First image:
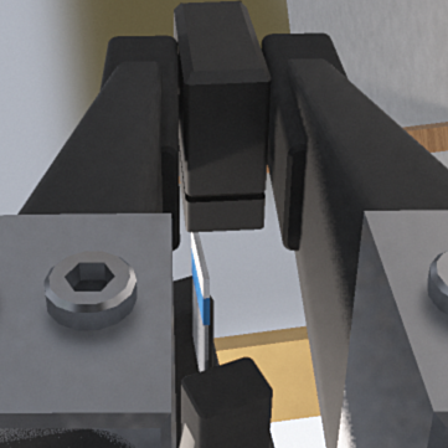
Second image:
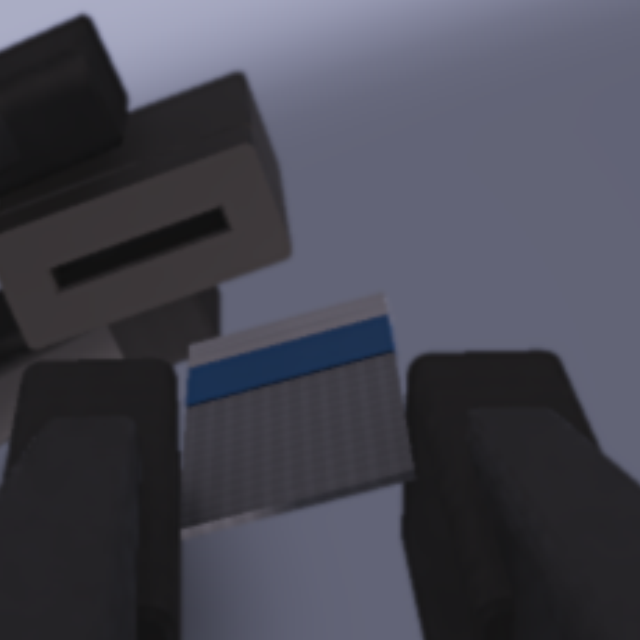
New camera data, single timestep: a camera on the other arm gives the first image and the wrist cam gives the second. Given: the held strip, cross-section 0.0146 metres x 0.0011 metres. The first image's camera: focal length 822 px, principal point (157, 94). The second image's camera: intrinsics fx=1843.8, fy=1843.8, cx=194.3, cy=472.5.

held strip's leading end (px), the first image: (200, 252)
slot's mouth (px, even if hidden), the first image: (216, 180)
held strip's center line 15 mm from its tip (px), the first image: (200, 318)
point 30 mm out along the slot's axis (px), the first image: (214, 328)
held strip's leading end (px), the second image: (288, 325)
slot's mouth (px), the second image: (138, 249)
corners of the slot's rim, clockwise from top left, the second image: (49, 269), (219, 207), (228, 228), (58, 290)
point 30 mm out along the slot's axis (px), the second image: (128, 400)
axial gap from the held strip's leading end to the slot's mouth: 23.3 mm
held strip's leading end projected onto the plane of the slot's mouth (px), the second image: (274, 217)
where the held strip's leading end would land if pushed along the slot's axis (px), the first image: (200, 139)
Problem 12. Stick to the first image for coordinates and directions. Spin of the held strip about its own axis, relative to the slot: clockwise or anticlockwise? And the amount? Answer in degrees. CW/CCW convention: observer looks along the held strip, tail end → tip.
3.4° clockwise
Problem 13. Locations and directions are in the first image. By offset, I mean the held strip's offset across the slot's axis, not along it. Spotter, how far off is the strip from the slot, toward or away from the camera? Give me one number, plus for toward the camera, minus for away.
-11.4 mm
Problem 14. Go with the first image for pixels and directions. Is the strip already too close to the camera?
No
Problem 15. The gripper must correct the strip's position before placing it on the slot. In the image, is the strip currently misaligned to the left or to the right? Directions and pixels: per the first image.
To the left
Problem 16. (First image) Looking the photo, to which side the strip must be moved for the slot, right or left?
Right
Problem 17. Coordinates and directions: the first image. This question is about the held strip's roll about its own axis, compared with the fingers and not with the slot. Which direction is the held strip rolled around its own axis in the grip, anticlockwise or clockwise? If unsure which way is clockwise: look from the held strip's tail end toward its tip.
anticlockwise
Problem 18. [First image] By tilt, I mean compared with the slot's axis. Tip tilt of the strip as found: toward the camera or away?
As found, the tip is tilted 2.1° away from the camera.
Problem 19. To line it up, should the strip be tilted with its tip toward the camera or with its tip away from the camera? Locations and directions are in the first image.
Tilt it 2.1° with its tip toward the camera.
